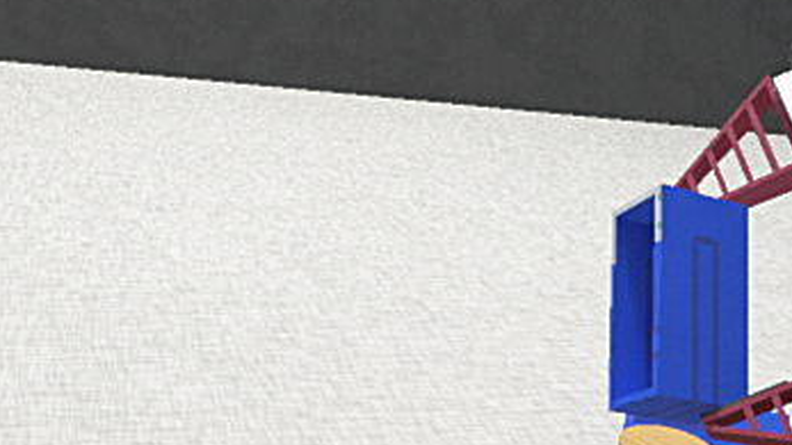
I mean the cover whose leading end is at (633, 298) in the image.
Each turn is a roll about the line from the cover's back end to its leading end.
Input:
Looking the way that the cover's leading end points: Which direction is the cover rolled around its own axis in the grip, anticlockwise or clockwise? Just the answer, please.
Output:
Anticlockwise

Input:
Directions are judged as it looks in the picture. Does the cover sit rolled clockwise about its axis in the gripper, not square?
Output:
Yes

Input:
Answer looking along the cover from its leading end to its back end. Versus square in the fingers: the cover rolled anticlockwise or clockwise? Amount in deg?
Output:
Clockwise, 25 degrees

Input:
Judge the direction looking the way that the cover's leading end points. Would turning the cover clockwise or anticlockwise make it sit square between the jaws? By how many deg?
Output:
Clockwise, 25 degrees
